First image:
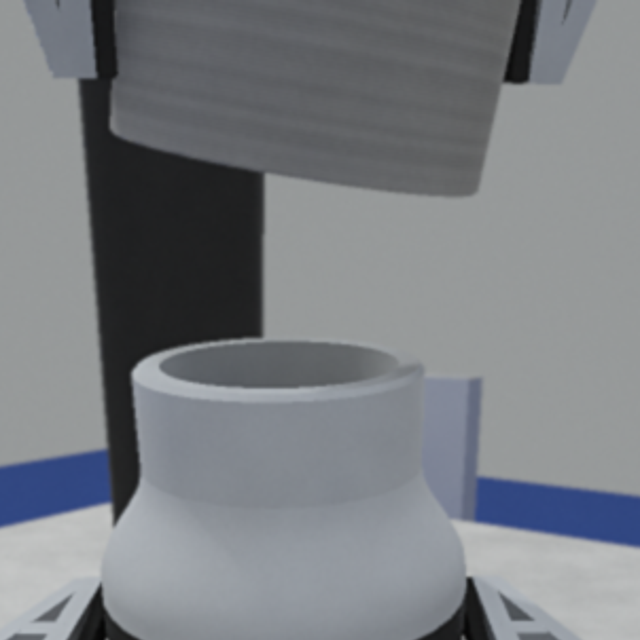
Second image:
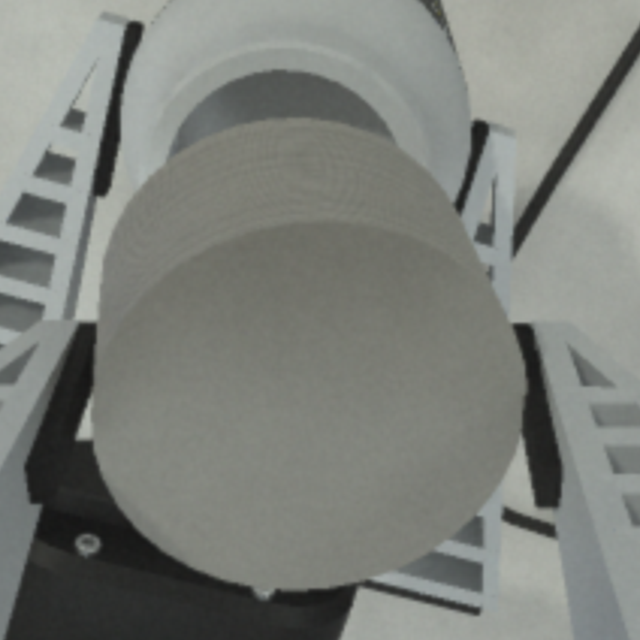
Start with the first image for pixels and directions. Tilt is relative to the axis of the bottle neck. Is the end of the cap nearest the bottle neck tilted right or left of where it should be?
left
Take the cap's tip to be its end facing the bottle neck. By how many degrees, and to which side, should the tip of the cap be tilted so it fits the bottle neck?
9° to the right
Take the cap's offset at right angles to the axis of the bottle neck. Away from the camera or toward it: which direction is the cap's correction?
Away from the camera.
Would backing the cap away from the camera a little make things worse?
No
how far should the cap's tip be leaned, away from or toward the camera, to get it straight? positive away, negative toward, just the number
-4°
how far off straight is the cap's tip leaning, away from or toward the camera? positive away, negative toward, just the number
+4°
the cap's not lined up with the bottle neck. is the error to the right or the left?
to the right
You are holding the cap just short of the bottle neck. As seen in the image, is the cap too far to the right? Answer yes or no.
Yes
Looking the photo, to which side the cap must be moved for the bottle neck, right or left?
Left
